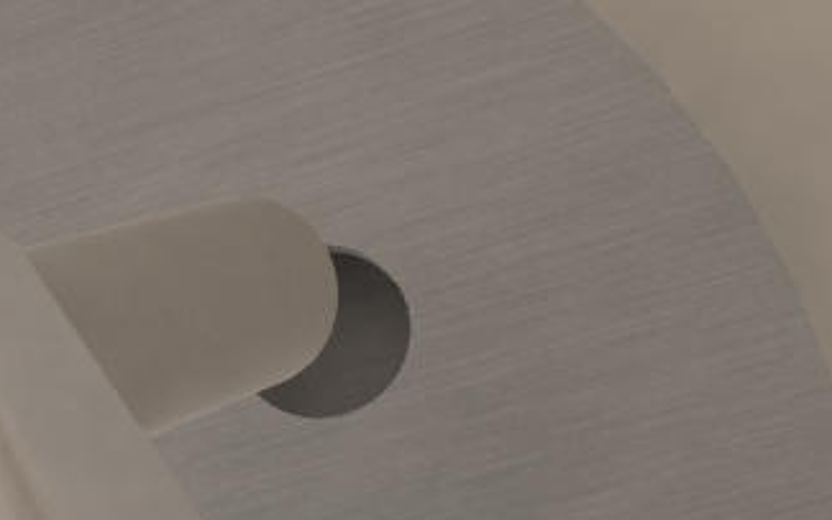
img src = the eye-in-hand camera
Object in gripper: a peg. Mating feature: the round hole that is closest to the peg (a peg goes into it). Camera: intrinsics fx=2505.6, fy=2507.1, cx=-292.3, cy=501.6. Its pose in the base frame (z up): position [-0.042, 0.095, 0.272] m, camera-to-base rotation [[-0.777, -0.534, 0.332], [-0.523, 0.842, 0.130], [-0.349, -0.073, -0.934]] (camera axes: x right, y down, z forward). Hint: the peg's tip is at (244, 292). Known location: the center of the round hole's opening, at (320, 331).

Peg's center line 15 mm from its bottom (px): (167, 318)
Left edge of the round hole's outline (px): (232, 335)
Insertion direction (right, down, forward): [0.35, 0.07, 0.93]
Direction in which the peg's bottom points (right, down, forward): [0.56, -0.19, 0.81]
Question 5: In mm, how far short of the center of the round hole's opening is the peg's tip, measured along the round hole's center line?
Hard to tell when looking along the axis: roughly 31 to 57 mm. A look from the side would settle it.
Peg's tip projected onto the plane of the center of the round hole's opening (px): (307, 356)
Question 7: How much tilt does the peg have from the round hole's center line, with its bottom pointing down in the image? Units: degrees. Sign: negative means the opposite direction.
-15
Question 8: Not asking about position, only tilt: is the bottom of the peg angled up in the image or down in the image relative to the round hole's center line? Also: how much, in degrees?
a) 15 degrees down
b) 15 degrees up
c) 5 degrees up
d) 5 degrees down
b
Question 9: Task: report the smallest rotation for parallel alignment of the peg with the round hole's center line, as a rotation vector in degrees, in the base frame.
[21, -4, 0]
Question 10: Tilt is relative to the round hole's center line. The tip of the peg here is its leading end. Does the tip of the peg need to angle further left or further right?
Further left
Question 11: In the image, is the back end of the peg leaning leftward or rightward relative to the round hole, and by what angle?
Leftward, 14°
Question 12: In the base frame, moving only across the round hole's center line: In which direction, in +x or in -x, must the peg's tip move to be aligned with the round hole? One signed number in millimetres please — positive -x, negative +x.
0
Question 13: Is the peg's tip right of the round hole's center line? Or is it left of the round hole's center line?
Left
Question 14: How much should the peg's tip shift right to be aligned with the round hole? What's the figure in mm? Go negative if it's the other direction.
1
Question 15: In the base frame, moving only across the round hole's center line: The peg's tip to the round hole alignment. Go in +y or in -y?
-y
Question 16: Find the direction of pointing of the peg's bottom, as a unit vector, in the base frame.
[-0.06, -0.35, -0.93]
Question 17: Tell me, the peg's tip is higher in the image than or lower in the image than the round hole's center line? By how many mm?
2 mm lower
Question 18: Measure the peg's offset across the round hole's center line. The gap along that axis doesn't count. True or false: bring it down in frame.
False
